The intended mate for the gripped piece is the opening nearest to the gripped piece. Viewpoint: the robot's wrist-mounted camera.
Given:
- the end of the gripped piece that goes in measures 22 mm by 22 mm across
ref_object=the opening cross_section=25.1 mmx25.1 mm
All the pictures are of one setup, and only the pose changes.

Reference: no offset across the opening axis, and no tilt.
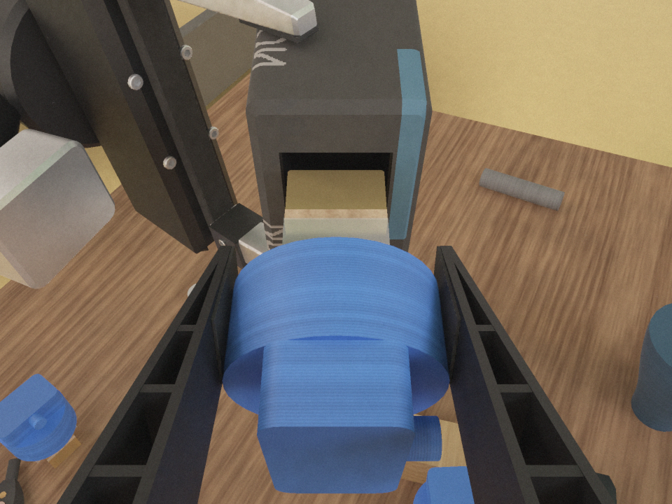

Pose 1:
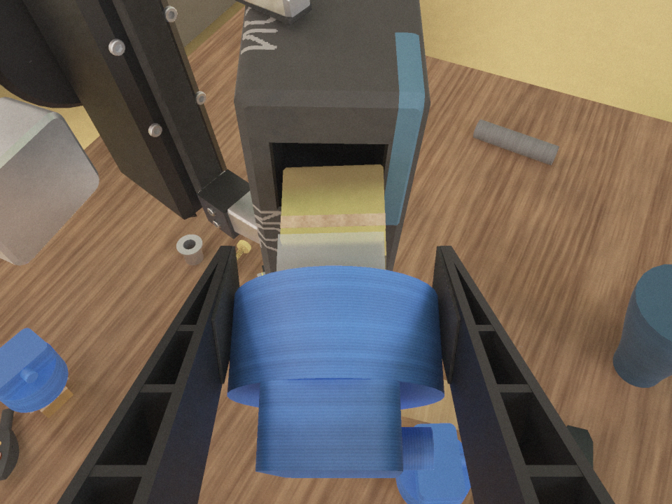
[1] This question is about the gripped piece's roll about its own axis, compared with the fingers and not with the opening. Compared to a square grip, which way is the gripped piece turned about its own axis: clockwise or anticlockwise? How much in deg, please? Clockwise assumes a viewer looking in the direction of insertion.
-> Anticlockwise, 4°

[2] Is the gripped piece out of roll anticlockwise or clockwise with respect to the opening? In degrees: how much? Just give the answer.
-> Anticlockwise, 5°

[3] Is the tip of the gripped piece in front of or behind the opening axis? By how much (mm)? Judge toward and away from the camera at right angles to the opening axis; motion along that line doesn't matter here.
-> Behind, 0.2 mm
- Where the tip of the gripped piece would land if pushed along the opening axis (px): [336, 180]
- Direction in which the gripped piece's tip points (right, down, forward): [0.00, -0.92, 0.39]
